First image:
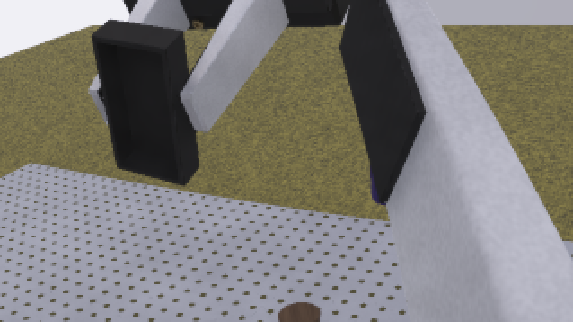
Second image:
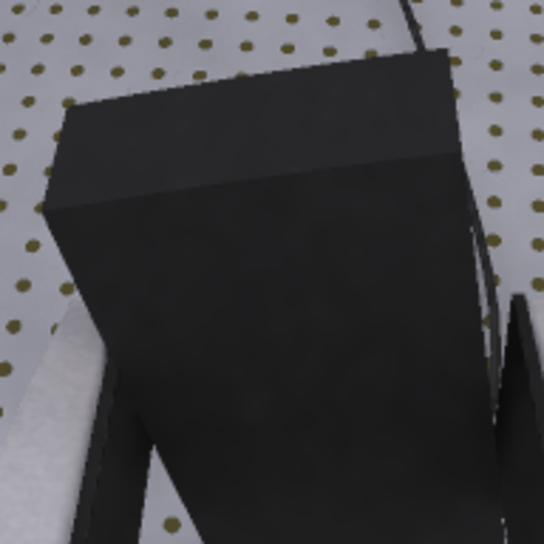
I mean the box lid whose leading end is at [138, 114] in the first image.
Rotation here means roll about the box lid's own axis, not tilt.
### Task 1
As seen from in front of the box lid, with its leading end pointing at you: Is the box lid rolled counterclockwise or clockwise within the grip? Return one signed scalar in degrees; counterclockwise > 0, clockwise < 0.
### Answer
-10
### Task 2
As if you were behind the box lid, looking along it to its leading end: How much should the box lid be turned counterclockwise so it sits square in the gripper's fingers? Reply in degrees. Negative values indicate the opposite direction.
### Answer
-10
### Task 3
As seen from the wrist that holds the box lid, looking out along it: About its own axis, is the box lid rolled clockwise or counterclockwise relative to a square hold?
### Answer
counterclockwise
